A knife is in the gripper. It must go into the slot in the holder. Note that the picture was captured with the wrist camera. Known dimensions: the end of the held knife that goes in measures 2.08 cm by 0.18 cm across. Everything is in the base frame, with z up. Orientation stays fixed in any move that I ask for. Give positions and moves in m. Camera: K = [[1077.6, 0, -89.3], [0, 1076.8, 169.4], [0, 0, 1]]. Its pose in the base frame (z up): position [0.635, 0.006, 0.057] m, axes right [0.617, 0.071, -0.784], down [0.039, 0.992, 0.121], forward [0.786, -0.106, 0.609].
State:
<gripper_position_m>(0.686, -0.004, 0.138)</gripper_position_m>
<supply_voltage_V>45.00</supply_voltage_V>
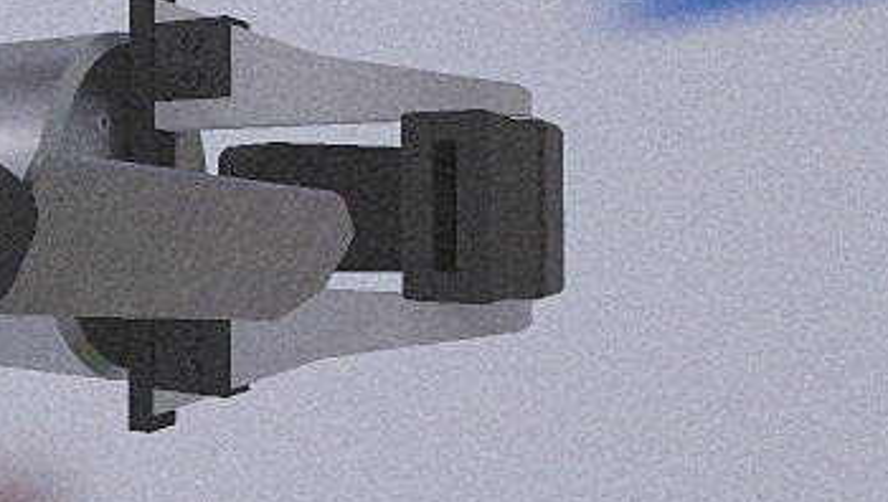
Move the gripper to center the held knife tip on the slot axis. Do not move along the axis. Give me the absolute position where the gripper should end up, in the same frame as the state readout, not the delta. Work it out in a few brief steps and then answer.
Now at (0.686, -0.004, 0.138)
Move by (0.000, -0.008, -0.007)
x: 0.686 + 0.000 = 0.686
y: -0.004 - 0.008 = -0.012
z: 0.138 - 0.007 = 0.131
So: (0.686, -0.012, 0.131)
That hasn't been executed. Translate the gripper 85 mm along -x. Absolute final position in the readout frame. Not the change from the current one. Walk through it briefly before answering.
Now at (0.686, -0.004, 0.138)
Move by (-0.085, 0.000, 0.000)
x: 0.686 - 0.085 = 0.601
y: -0.004 + 0.000 = -0.004
z: 0.138 + 0.000 = 0.138
So: (0.601, -0.004, 0.138)
